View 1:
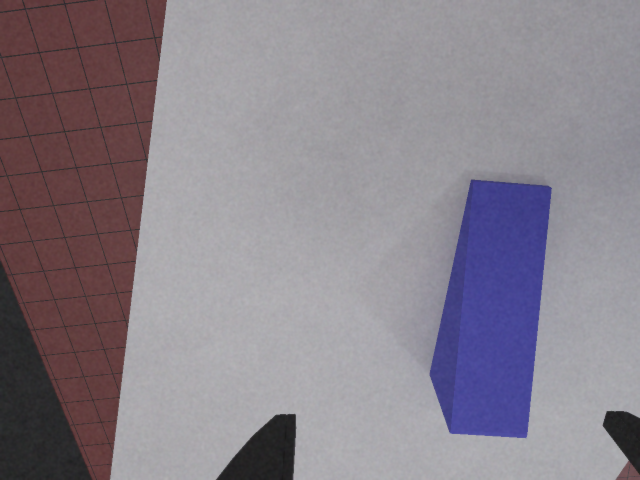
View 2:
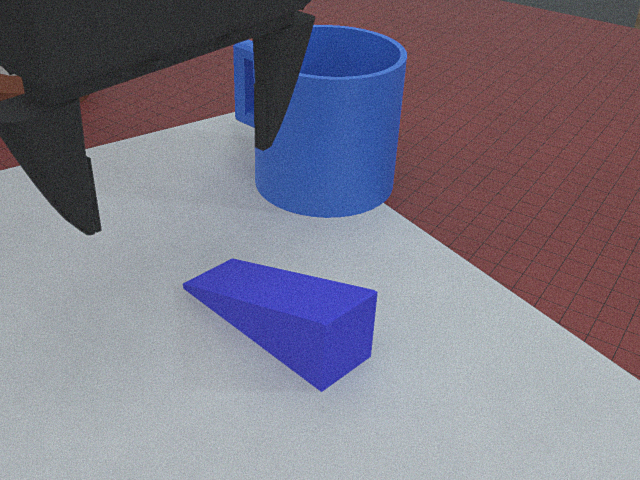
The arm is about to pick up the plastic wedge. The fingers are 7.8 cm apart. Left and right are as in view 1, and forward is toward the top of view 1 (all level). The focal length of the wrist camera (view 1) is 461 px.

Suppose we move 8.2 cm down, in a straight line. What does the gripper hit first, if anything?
The plastic wedge
